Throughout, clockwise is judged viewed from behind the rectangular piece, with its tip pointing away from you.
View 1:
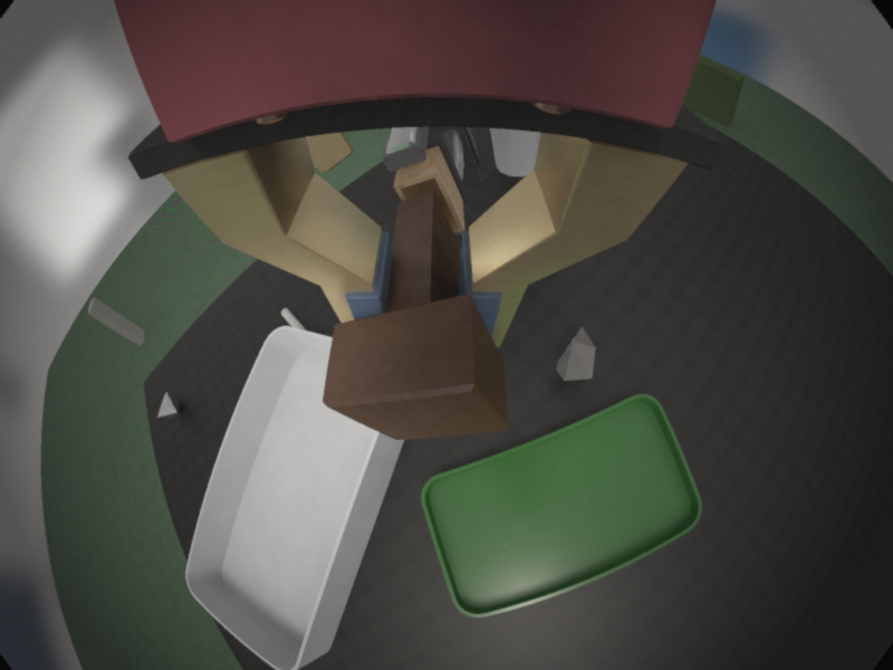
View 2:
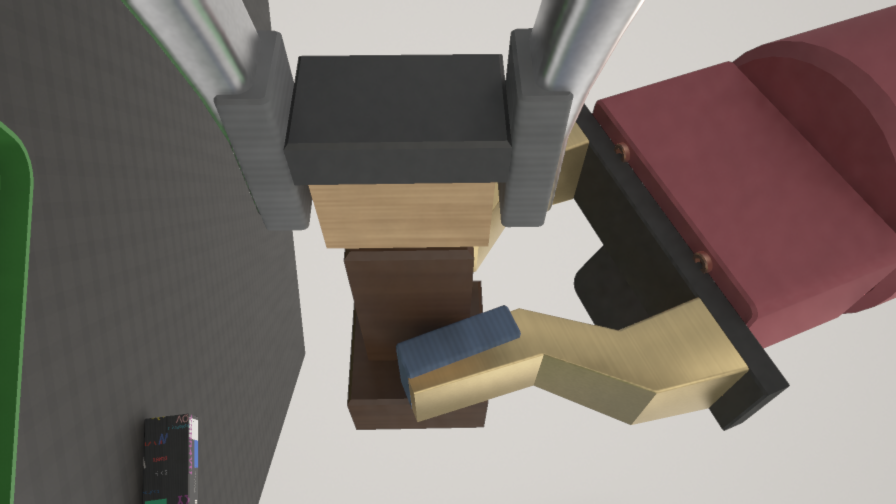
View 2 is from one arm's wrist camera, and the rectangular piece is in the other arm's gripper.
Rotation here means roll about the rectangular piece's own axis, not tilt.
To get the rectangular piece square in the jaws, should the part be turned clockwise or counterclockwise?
clockwise

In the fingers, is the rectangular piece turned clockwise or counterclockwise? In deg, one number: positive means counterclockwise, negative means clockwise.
21
